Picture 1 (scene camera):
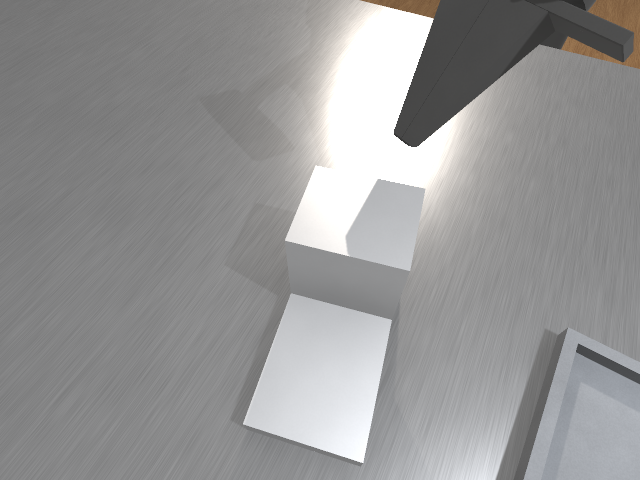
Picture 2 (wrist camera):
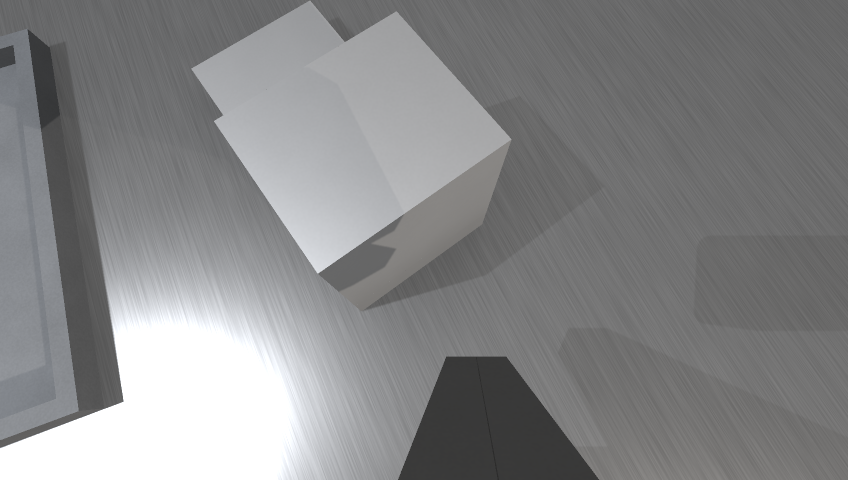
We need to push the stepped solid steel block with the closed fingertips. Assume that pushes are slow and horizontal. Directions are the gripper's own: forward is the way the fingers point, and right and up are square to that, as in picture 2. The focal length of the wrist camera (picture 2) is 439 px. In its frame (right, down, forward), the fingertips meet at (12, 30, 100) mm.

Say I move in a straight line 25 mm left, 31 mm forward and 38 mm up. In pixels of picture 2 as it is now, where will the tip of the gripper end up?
(372, 173)

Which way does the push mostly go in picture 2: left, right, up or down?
up

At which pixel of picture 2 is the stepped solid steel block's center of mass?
(355, 160)

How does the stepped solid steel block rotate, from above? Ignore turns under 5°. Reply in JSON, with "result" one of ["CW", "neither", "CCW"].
{"result": "neither"}
